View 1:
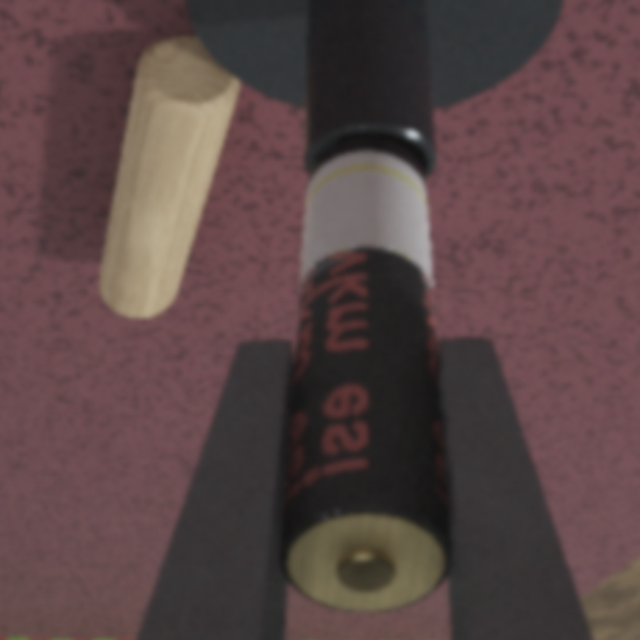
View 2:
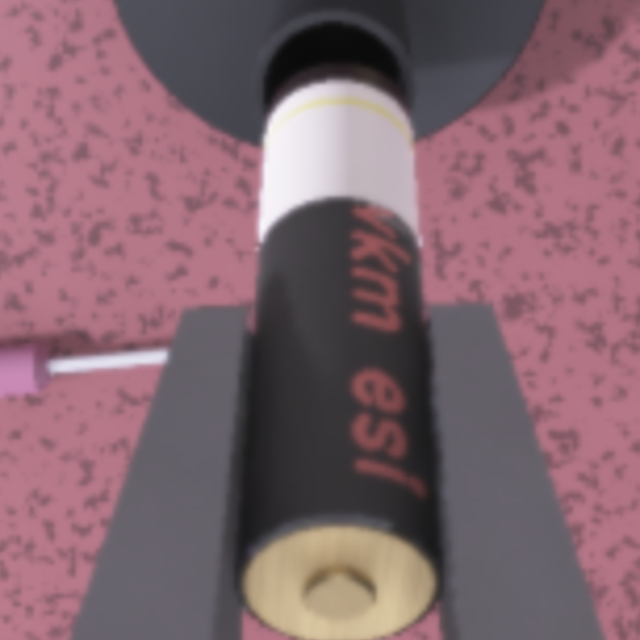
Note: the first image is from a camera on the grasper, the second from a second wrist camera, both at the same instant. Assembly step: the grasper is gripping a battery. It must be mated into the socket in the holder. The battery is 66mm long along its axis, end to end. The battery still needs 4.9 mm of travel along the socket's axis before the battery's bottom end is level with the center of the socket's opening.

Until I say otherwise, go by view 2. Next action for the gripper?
Tilt the battery's back end 20° closer to the camera, pivoting on its tip. Move the battery 0.09 cm left and 0.24 cm closer to the camera. Then push it straight in.
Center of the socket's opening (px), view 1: [370, 165]
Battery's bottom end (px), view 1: [366, 183]
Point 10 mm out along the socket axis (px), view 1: [371, 219]
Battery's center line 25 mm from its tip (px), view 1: [366, 296]
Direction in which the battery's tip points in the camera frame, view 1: [-0.01, -0.52, 0.85]
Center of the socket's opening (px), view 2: [333, 90]
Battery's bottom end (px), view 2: [339, 119]
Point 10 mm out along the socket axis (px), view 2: [332, 113]
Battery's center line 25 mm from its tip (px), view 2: [339, 258]
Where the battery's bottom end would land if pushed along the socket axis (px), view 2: [339, 108]
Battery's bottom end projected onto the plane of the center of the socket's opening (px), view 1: [365, 156]
